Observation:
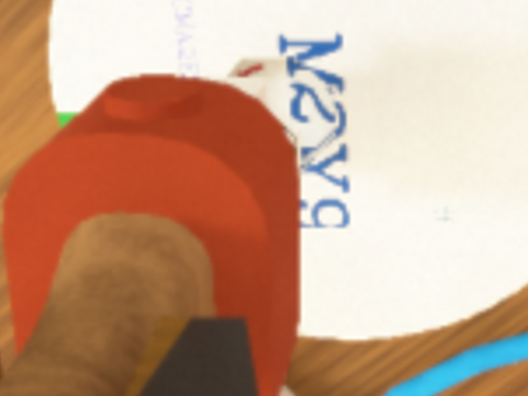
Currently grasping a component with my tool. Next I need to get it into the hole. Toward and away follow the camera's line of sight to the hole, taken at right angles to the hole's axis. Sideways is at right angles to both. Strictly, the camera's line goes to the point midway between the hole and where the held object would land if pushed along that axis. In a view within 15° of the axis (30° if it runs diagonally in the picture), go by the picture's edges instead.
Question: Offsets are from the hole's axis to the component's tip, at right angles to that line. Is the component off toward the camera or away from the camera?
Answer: away from the camera
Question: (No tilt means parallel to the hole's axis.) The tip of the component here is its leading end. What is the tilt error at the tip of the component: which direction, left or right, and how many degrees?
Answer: Right, 3°
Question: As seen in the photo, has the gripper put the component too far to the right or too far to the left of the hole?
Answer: It has put it too far to the left.
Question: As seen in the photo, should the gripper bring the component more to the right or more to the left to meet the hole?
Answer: It should bring it more to the right.
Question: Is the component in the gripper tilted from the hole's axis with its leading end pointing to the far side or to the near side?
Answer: Far side
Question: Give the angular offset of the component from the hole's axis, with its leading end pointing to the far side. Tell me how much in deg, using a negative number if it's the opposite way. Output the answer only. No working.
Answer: 2
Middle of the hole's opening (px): (273, 115)
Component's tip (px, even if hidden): (243, 146)
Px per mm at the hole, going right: 7.9
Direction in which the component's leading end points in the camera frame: [0.06, -0.38, 0.92]
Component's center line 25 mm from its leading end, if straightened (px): (199, 246)
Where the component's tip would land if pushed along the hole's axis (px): (255, 116)
